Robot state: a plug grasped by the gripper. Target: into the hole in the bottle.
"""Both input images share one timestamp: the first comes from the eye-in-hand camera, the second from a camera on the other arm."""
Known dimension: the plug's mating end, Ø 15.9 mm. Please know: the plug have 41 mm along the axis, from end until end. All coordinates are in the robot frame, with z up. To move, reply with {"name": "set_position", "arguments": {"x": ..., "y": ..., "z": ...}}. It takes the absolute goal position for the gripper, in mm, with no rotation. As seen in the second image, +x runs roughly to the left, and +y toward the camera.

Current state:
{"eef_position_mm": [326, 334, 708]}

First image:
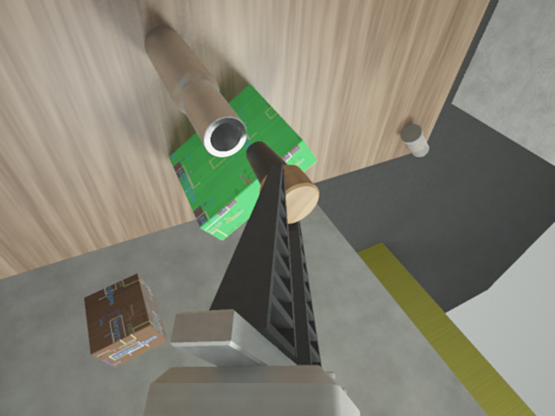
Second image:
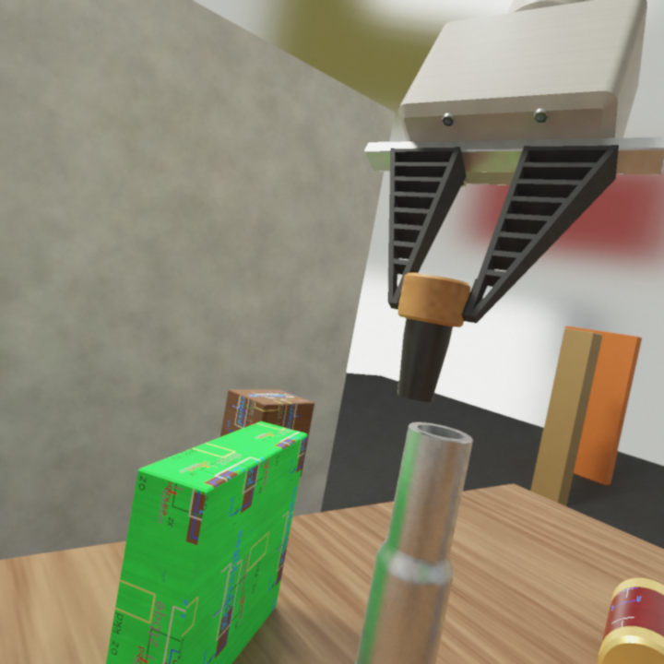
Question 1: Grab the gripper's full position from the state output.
[326, 334, 708]
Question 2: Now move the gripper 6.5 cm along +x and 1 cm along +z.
{"name": "set_position", "arguments": {"x": 391, "y": 334, "z": 718}}
